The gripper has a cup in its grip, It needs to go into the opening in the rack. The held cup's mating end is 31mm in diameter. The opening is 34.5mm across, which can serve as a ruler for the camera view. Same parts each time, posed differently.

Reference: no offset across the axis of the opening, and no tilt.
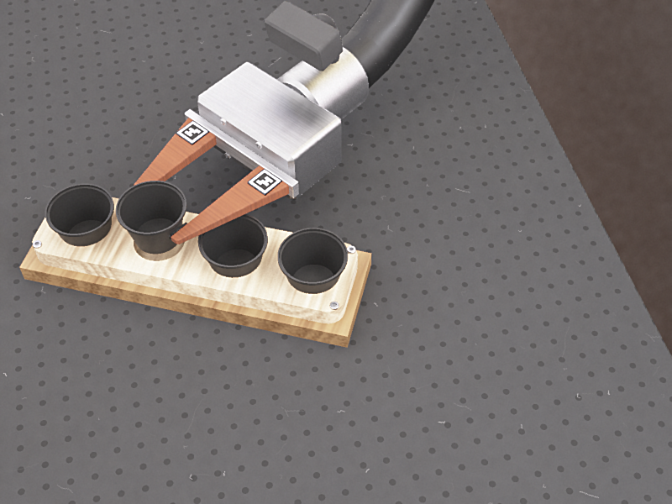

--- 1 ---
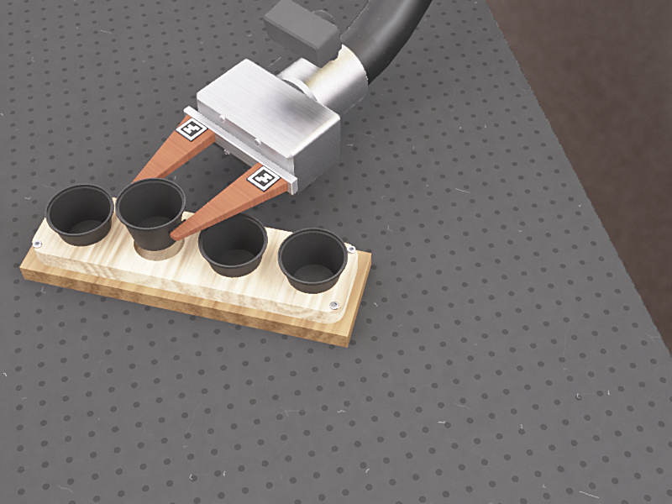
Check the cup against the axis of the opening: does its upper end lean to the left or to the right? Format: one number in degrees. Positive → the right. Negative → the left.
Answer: +1
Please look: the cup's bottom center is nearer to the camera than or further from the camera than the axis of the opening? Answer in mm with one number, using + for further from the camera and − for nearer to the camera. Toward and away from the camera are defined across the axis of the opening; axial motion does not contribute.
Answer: +1
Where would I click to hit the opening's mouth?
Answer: (159, 240)
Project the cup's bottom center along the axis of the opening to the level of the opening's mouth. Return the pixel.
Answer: (158, 239)

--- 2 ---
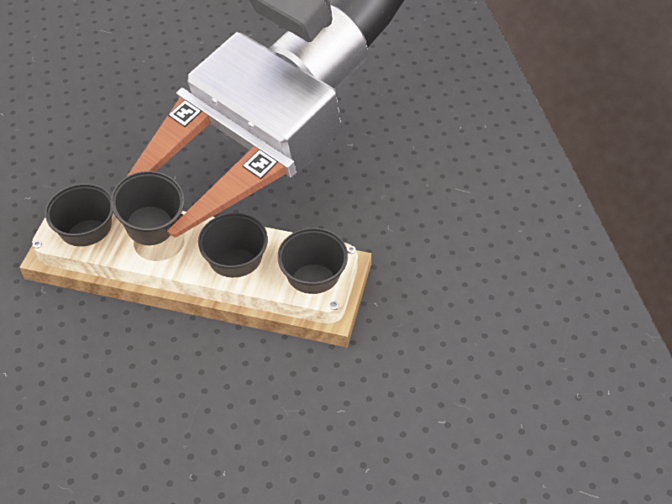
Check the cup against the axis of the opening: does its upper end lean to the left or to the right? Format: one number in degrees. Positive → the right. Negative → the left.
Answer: +5
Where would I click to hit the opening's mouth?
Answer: (159, 240)
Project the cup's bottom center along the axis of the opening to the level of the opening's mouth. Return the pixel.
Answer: (153, 241)

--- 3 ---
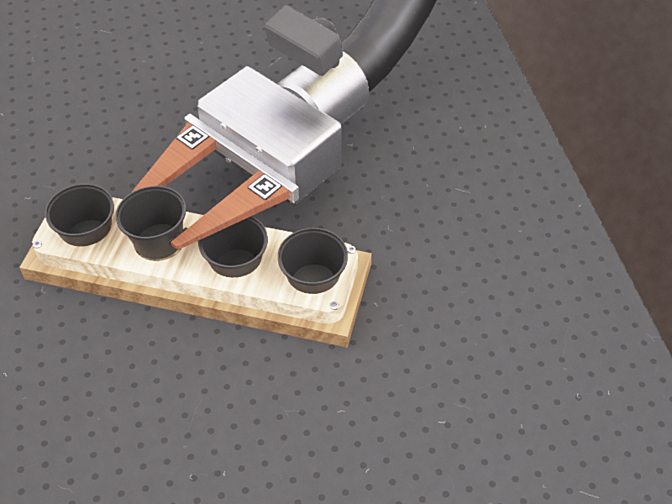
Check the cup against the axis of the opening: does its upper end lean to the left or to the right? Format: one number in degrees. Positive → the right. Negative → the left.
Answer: -2
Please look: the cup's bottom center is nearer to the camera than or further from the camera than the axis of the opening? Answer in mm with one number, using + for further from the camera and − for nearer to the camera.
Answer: -4
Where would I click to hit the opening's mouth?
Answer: (159, 240)
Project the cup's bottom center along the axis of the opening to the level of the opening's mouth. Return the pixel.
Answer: (160, 245)

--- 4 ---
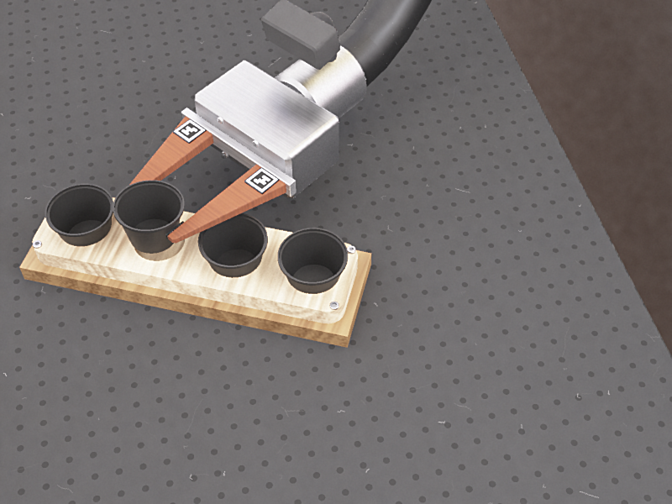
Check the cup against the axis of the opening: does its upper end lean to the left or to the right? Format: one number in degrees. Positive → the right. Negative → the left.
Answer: +4
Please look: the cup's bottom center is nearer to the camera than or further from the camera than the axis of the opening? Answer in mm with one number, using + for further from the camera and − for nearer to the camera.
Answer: -1
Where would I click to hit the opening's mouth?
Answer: (159, 240)
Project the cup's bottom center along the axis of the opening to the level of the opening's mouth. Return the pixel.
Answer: (154, 242)

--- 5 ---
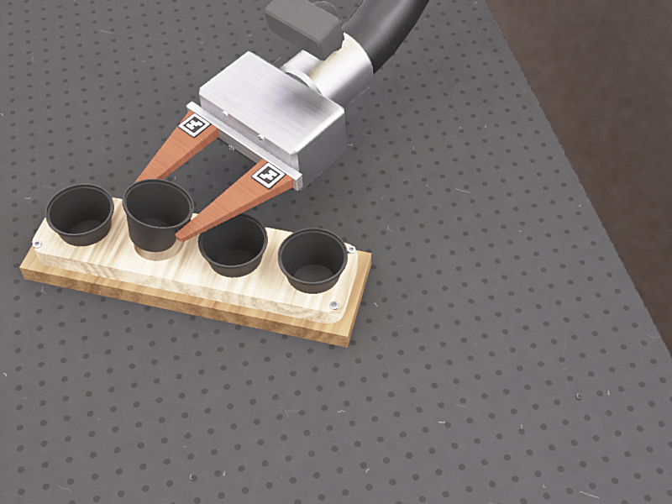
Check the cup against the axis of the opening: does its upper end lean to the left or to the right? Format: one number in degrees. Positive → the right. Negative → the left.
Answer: +16
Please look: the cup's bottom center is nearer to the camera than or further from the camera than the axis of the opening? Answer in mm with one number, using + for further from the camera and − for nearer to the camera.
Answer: -2
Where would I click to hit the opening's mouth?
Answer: (159, 240)
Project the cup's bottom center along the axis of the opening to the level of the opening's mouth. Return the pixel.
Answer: (155, 244)
